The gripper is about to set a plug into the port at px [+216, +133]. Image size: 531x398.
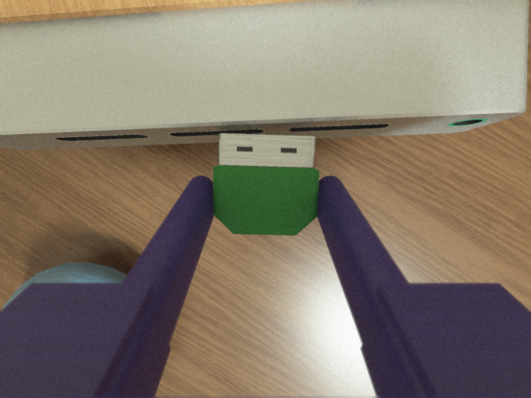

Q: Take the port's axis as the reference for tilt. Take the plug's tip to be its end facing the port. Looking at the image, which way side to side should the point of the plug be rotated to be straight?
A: Left

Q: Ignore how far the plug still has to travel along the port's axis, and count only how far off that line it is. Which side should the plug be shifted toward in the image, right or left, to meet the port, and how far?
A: Left, 15.7 mm

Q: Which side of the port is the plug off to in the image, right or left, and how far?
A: Right, 15.7 mm

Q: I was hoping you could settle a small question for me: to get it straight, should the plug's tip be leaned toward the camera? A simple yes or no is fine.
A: No

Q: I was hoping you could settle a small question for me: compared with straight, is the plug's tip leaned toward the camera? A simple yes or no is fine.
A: Yes

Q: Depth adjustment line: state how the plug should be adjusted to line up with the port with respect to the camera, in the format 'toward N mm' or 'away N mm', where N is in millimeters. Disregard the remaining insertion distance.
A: away 5.9 mm

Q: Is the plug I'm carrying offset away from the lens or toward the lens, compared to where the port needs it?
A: It's offset toward the lens.
